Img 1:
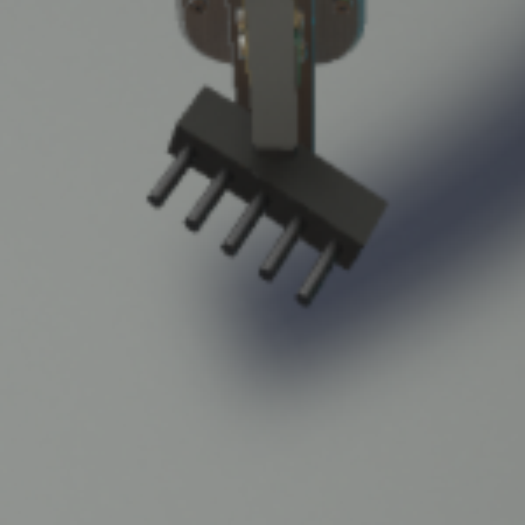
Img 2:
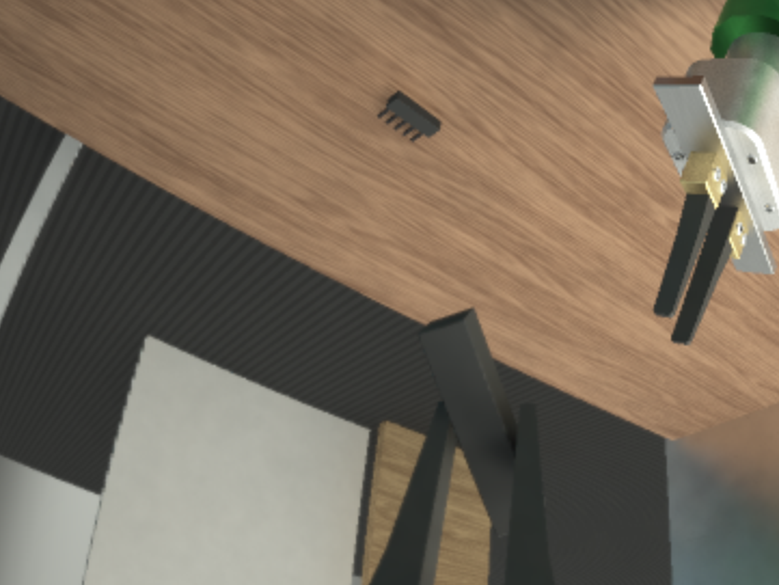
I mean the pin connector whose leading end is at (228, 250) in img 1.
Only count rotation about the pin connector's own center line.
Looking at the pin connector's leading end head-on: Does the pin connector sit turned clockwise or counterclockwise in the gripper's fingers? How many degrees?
19° clockwise
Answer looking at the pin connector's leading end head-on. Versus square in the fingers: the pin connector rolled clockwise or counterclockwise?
clockwise
